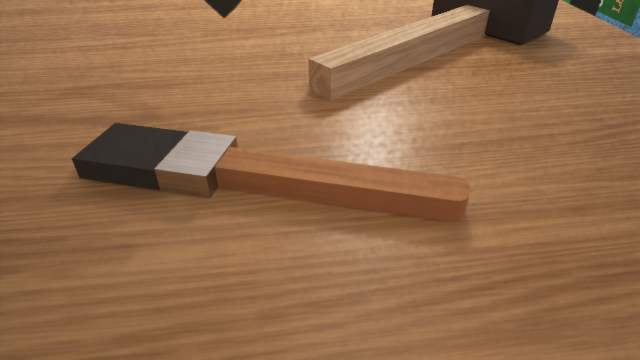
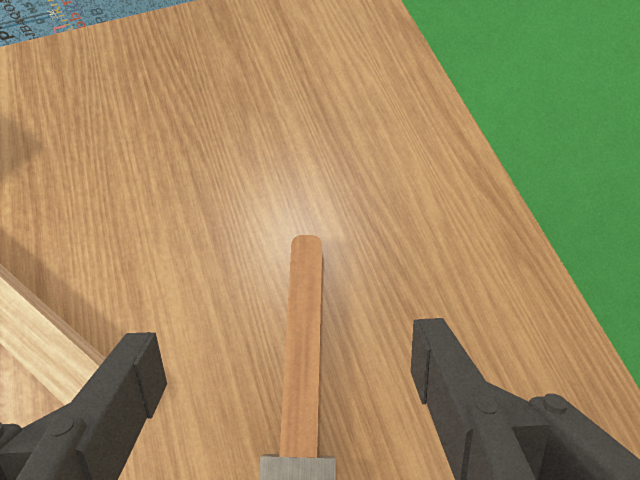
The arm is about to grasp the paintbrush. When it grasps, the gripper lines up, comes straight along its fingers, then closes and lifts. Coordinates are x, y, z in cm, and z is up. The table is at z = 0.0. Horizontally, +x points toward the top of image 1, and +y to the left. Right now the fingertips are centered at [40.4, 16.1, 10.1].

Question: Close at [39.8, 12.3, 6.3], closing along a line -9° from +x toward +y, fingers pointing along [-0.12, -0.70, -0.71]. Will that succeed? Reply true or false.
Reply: false
